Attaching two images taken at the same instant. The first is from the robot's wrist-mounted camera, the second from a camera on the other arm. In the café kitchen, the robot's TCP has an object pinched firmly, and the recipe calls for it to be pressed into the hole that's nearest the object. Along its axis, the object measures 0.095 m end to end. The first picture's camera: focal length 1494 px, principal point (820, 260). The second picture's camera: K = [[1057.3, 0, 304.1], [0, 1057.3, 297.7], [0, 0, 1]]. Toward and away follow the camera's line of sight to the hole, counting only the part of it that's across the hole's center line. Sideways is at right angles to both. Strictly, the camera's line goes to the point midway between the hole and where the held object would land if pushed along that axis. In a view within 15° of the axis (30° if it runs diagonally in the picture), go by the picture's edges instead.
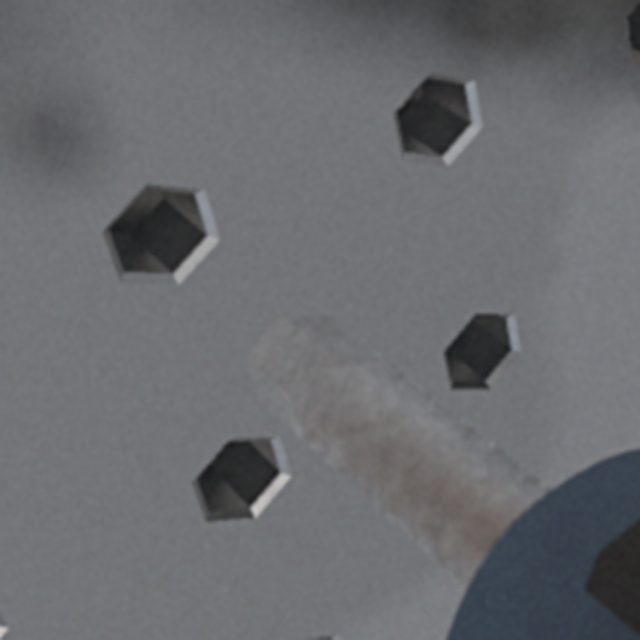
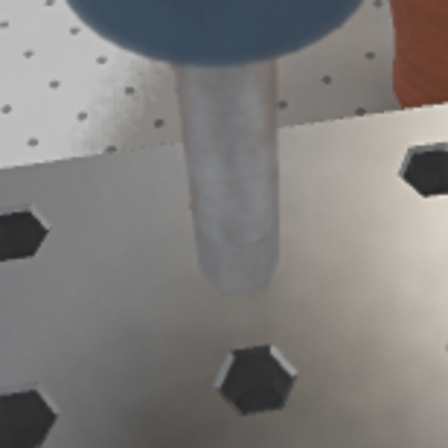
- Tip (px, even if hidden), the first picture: (291, 354)
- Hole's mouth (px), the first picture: (163, 235)
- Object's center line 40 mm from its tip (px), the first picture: (592, 607)
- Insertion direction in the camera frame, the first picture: [-0.70, -0.40, 0.60]
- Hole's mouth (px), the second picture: (255, 379)
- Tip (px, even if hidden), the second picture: (239, 268)
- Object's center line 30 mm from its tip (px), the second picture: (225, 60)
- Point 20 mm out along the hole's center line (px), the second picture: (243, 291)
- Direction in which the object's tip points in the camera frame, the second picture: [-0.01, 0.55, 0.84]
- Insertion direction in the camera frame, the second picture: [0.03, 0.54, 0.84]
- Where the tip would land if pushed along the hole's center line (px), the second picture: (255, 377)
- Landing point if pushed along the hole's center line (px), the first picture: (160, 237)
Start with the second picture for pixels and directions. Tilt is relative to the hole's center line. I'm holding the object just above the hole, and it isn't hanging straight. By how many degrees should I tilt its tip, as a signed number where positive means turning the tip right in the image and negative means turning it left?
2°
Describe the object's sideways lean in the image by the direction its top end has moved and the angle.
Right, 2°
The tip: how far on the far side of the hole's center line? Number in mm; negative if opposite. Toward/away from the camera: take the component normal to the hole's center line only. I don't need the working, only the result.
0.3
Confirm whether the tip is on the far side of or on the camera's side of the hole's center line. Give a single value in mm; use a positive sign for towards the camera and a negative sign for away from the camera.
-0.3
